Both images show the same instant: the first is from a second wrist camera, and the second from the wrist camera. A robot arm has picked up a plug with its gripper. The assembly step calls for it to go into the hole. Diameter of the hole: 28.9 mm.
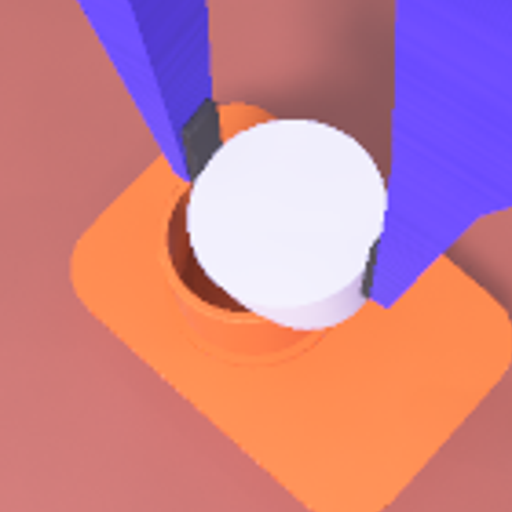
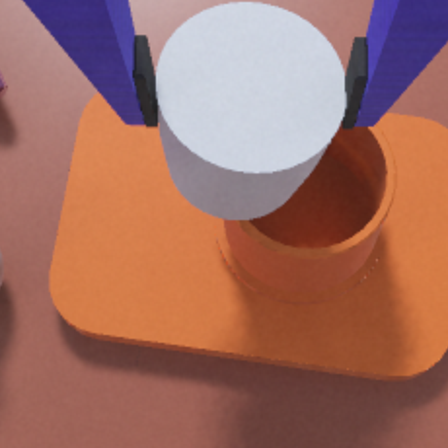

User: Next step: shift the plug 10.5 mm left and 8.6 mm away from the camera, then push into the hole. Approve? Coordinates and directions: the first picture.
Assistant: Not yet. Tilt the plug's rear end 8° right, pivoting on its lower end. Then make that move, and guide it straight in.

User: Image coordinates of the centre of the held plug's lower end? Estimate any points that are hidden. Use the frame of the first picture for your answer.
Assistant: (310, 260)

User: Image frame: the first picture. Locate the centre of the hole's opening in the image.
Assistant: (247, 235)

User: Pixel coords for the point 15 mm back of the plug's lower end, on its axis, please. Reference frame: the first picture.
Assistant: (296, 233)

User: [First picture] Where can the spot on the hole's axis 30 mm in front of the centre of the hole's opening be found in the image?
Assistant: (236, 172)

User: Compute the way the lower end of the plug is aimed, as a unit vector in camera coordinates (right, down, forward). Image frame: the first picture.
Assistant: [0.17, 0.17, 0.97]

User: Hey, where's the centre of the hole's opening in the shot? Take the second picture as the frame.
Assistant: (308, 173)

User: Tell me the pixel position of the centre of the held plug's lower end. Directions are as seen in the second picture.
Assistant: (235, 156)

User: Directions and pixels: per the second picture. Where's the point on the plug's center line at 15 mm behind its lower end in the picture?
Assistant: (244, 117)

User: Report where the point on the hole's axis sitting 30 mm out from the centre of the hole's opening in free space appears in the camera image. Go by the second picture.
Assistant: (320, 108)

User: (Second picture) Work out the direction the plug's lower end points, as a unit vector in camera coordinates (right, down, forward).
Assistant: [-0.10, 0.33, 0.94]

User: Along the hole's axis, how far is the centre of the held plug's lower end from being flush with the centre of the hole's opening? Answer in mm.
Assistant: 8.6 mm

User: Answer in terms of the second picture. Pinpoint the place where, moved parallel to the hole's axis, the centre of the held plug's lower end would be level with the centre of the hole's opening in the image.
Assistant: (235, 173)

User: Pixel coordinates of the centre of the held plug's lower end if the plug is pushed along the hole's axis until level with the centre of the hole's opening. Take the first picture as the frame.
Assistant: (310, 275)

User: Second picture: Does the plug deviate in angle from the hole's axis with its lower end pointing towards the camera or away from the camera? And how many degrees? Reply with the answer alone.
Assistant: 5° towards
